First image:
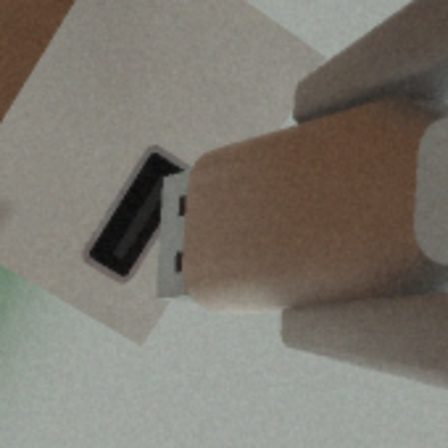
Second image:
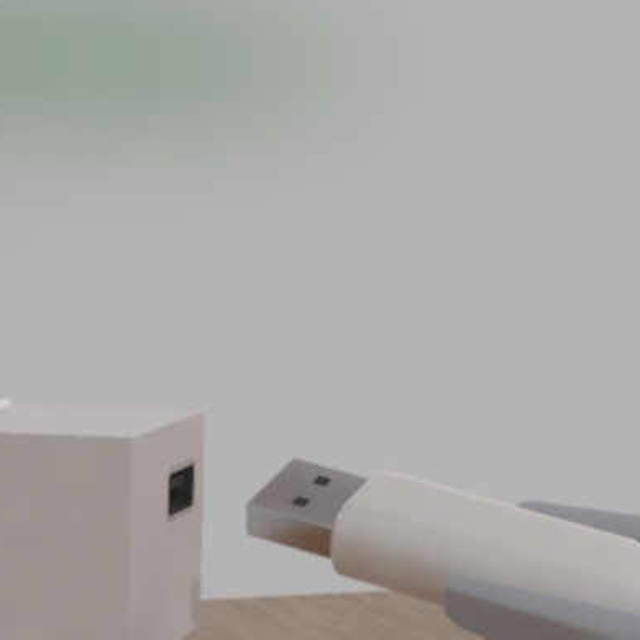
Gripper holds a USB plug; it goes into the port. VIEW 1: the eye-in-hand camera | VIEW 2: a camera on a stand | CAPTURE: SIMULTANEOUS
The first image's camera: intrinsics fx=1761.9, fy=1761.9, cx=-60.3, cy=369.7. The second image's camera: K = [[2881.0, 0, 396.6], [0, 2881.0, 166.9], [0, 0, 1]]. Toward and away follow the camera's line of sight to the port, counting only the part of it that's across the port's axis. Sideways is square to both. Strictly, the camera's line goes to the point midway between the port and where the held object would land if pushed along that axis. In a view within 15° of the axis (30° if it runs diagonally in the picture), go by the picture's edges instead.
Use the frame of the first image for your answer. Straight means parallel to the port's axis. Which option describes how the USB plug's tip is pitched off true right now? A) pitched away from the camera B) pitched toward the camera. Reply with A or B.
A

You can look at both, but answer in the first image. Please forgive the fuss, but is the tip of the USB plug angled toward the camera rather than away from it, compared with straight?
No

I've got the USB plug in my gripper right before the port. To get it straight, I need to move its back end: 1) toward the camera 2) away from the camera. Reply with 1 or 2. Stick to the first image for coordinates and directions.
2

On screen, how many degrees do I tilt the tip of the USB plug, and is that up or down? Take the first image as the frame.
14°, up

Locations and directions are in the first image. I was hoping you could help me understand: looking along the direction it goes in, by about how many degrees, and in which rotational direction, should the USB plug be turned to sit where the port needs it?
24° clockwise
